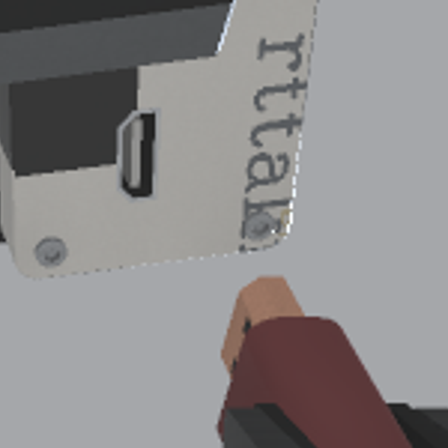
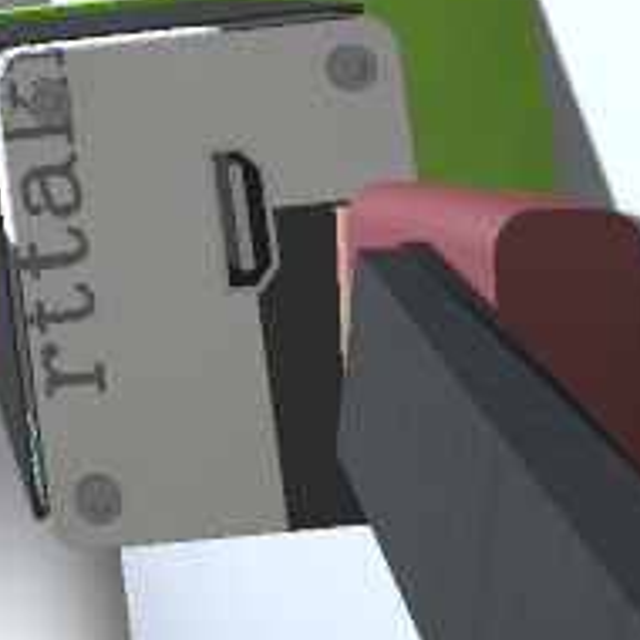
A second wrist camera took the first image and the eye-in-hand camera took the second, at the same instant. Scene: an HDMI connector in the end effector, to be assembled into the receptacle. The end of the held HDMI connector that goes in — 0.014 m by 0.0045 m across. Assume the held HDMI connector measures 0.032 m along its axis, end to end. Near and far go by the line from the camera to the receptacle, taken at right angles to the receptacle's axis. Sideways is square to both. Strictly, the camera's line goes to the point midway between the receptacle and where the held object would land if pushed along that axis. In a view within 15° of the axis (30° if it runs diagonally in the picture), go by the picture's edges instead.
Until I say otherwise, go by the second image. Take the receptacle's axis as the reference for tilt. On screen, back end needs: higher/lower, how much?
Lower, 5°
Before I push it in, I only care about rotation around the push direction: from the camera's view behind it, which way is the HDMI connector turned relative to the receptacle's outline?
Clockwise
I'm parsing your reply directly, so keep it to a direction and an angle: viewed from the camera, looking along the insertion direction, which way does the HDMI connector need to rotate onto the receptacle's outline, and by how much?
counterclockwise 7°
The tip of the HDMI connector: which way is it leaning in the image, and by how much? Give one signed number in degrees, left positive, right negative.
4°
